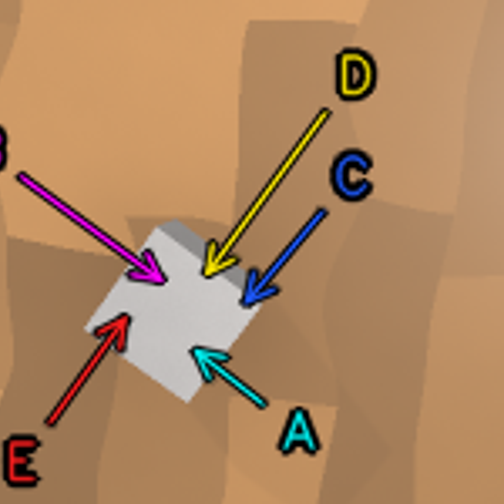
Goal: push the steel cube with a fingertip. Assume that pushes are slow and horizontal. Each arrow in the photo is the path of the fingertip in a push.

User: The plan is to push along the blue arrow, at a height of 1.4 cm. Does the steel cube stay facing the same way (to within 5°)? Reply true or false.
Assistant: false
